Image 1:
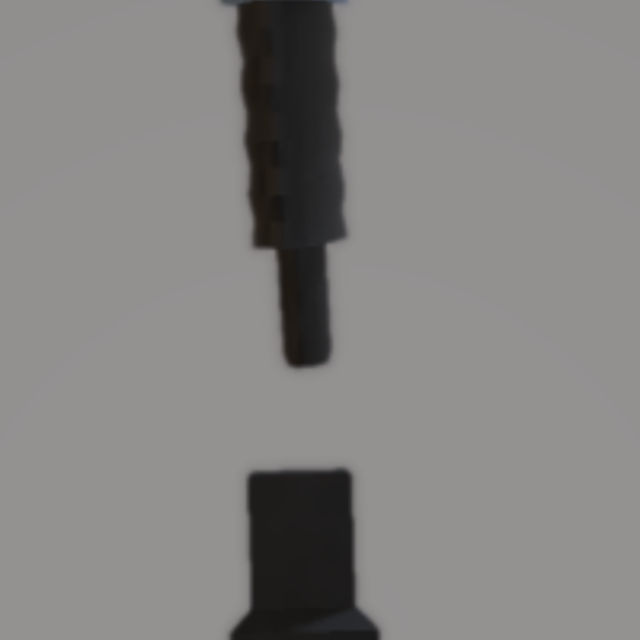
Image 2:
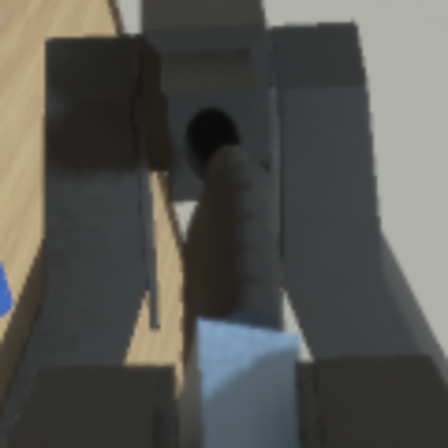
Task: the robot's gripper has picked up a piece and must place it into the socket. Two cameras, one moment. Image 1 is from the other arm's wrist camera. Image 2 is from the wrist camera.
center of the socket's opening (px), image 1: (299, 471)
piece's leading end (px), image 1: (308, 363)
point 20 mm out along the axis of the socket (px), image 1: (290, 181)
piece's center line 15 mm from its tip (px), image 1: (294, 142)
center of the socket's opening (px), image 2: (211, 147)
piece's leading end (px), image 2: (226, 171)
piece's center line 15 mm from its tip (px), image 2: (231, 298)
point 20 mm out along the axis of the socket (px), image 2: (223, 252)
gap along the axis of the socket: 8 mm
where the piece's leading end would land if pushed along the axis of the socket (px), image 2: (222, 135)
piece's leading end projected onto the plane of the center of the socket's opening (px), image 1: (311, 471)
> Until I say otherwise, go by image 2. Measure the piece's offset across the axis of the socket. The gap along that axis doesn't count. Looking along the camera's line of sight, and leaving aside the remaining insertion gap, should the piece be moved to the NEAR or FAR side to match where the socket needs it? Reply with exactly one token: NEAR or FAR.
FAR
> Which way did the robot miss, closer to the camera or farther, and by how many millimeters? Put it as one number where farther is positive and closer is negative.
-1 mm
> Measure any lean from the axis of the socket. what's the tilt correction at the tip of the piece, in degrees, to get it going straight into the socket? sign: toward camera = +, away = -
-13°
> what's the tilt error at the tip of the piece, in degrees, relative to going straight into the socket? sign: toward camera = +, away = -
+13°
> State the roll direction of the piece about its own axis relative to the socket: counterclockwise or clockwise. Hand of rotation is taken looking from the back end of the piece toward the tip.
clockwise
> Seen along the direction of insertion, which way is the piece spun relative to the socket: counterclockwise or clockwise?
It's spun clockwise.
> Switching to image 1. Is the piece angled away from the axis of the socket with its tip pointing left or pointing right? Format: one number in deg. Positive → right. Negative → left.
2
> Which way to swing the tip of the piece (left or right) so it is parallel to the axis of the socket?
left
